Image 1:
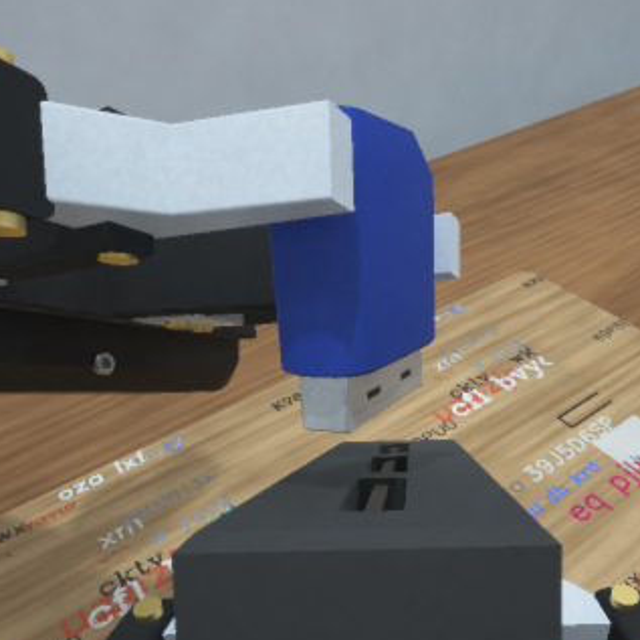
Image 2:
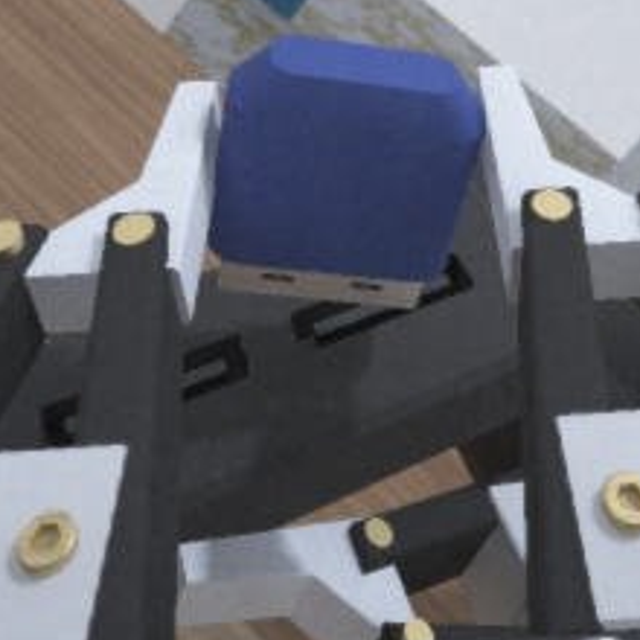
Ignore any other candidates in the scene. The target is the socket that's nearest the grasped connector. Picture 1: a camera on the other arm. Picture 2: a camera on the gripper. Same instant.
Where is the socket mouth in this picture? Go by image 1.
(377, 491)
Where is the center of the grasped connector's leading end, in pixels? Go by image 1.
(369, 404)
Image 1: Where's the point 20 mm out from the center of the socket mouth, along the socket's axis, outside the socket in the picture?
(373, 352)
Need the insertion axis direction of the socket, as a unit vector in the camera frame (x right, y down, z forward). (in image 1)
[0.02, 1.00, 0.07]
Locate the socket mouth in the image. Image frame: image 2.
(383, 300)
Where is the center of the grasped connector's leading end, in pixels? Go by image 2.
(318, 281)
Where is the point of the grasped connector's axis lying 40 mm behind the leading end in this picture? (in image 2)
(366, 67)
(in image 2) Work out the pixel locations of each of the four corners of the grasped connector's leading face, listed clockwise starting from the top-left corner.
(223, 252), (412, 272), (416, 310), (217, 290)
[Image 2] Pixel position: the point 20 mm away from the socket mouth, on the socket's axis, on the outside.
(378, 217)
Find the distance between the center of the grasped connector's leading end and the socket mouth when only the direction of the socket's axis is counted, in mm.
12.5 mm
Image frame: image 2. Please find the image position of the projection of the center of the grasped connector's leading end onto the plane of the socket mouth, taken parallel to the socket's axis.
(324, 331)
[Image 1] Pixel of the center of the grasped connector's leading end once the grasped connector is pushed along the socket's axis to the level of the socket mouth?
(371, 481)
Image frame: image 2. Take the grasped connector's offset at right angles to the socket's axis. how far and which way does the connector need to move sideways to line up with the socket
10.0 mm right
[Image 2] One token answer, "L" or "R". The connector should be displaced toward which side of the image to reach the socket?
R
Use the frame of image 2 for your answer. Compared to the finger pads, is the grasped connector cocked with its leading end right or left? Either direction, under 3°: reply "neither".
Left
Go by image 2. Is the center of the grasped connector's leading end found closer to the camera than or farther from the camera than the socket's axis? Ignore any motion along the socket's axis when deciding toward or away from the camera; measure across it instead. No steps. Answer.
Closer
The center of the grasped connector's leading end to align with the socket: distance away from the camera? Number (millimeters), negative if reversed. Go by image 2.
4.6
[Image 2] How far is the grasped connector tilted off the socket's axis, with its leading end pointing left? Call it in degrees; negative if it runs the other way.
14
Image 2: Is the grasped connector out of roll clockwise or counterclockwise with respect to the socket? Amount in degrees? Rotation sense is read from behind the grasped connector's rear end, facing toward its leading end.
Clockwise, 21°
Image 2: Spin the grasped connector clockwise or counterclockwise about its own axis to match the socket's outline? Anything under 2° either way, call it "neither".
Counterclockwise
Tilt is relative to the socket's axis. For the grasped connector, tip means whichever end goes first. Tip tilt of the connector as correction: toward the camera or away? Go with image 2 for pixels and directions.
As correction, the tip should be tilted 4° away from the camera.
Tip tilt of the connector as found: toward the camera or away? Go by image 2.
As found, the tip is tilted 4° toward the camera.
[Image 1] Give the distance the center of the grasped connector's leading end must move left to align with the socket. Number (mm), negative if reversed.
-0.8
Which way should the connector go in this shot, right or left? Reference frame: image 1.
It should go right.
